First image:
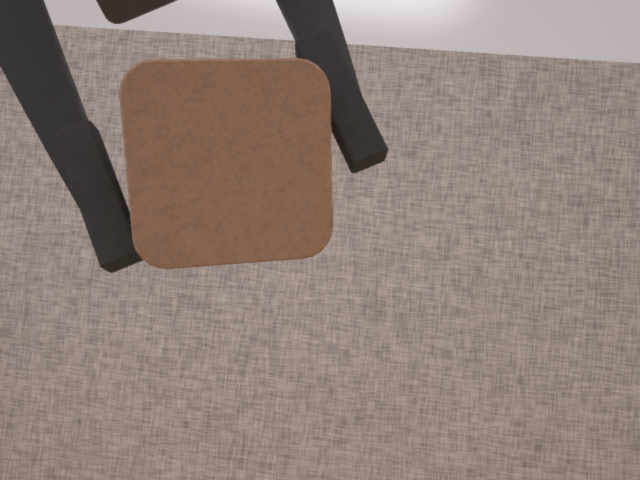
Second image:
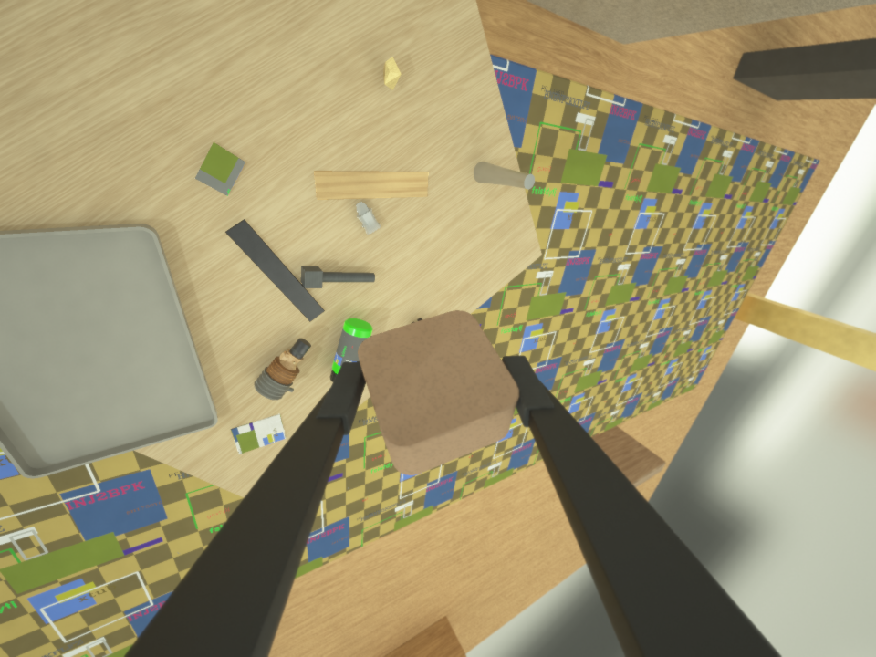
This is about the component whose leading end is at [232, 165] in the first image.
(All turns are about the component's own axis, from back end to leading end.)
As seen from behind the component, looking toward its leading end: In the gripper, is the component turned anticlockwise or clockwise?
anticlockwise
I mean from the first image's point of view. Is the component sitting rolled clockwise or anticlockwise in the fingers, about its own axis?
clockwise
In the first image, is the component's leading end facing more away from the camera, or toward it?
toward
